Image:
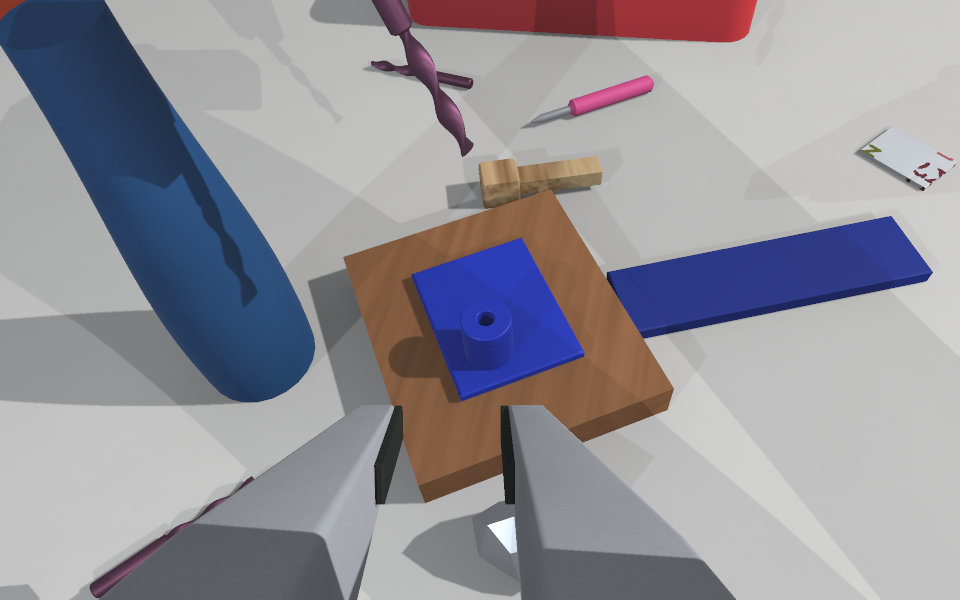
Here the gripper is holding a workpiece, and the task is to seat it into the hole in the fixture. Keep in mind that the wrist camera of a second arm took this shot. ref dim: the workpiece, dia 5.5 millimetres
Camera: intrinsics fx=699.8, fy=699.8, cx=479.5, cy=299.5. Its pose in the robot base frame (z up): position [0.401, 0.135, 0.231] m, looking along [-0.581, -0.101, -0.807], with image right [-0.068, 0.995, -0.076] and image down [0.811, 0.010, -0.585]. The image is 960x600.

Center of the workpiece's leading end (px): (467, 149)
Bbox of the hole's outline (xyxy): [476, 310, 494, 325]
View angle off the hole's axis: 34.6°
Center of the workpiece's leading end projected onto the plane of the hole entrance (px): (487, 319)
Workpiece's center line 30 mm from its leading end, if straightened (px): (454, 42)
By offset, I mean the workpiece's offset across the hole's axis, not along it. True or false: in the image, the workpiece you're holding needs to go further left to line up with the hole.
True
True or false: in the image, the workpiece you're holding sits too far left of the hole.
False
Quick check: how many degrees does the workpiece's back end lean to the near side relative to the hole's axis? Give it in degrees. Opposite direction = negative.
-14.6
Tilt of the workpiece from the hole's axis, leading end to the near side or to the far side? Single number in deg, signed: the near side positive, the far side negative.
14.6
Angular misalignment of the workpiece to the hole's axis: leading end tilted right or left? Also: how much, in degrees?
Right, 19.9°
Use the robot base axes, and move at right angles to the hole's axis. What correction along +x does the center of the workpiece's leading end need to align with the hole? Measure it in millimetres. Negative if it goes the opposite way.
-0.4
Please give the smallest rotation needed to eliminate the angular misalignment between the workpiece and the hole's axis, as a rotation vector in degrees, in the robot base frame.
[-22, 11, 0]
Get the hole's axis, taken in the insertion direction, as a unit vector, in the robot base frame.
[0.00, 0.00, -1.00]
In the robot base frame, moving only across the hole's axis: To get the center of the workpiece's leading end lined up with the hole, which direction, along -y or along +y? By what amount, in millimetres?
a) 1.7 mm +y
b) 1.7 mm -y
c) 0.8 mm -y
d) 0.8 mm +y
c
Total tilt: 24.5°
